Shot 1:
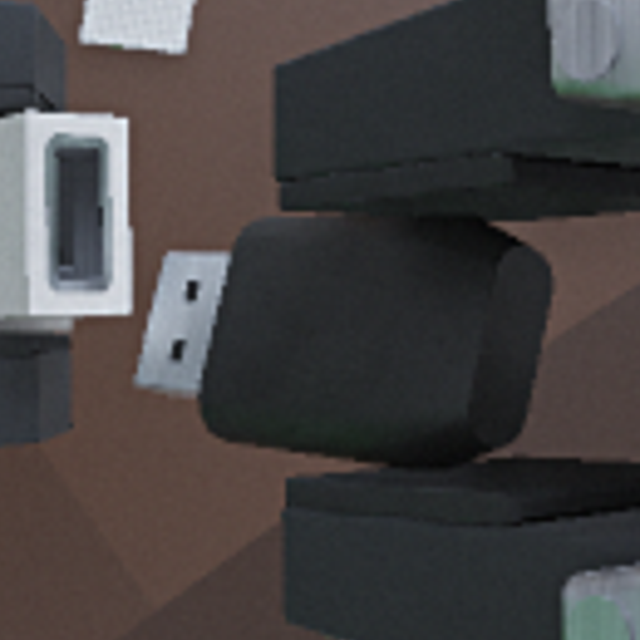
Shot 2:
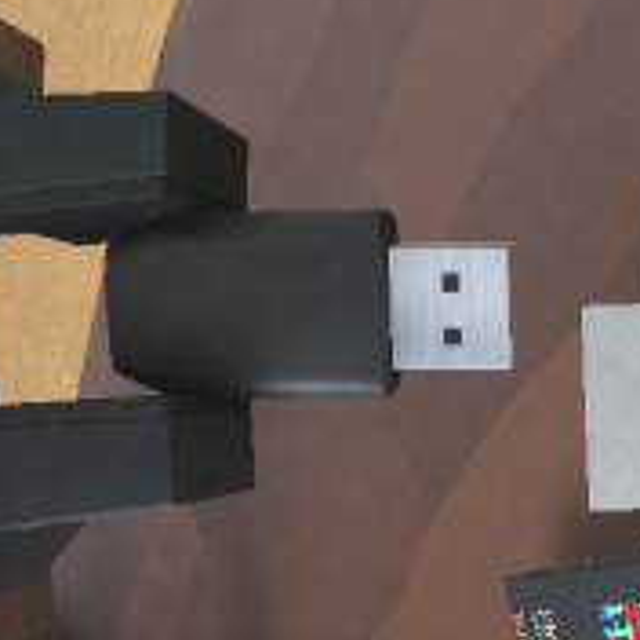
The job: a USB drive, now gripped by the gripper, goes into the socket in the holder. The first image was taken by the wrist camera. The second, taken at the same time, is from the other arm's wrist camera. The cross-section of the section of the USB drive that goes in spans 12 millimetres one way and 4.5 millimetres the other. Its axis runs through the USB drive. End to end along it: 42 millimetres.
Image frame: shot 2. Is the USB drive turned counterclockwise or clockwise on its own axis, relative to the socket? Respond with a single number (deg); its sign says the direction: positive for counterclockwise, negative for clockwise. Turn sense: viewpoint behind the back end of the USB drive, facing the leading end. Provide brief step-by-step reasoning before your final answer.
Across its leading end, its midline runs from (511, 244) to (512, 364)
Matched to the socket, that would run from (513, 244) to (510, 366)
So it's rolled about 16° clockwise
Final answer: -16

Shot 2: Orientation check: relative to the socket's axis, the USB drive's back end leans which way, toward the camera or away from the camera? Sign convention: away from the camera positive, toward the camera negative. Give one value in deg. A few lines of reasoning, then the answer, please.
Leading end at (512, 305)
30 mm back along its center line: (224, 305)
If it were straight, that would be at (223, 322)
The difference has a component of 0.8 px away from the camera
At about 3.24 px/mm, that's 0.8 / 3.24 = 0.2 mm
Its back end leans asin(0.2 / 30) = 0° that way
Final answer: 0

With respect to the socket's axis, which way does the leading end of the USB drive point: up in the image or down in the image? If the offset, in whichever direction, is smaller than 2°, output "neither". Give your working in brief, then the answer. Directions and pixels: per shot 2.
Leading end at (512, 305)
30 mm back along its center line: (224, 305)
If it were straight, that would be at (223, 322)
The difference has a component of 16.5 px up in the image
At about 9.86 px/mm, that's 16.5 / 9.86 = 1.7 mm
Its back end leans asin(1.7 / 30) = 3° that way, so its leading end points down in the image
Final answer: Down

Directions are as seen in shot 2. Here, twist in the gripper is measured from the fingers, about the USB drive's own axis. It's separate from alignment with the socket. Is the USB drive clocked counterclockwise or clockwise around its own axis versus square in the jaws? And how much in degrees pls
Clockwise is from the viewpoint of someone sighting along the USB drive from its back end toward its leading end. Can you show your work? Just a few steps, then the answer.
Across its leading end, its midline runs from (511, 244) to (512, 364)
Square in the fingers, that would run from (513, 244) to (510, 366)
So it's rolled about 16° clockwise
Final answer: Clockwise, 16°

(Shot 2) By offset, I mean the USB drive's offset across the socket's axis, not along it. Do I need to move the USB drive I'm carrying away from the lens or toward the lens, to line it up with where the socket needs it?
I need to move it toward the lens.

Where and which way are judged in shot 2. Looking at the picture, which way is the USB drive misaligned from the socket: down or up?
Up

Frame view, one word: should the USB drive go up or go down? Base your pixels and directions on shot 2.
down
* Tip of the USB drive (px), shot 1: (168, 325)
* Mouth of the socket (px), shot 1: (79, 213)
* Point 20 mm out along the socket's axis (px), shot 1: (204, 194)
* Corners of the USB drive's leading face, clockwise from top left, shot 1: (164, 253), (204, 267), (173, 396), (132, 385)
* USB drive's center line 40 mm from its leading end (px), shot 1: (488, 344)
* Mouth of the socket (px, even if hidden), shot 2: (588, 408)
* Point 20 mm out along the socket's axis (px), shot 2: (380, 417)
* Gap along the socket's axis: 7.4 mm
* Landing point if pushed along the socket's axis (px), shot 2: (586, 302)
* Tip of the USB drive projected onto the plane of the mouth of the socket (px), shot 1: (124, 327)
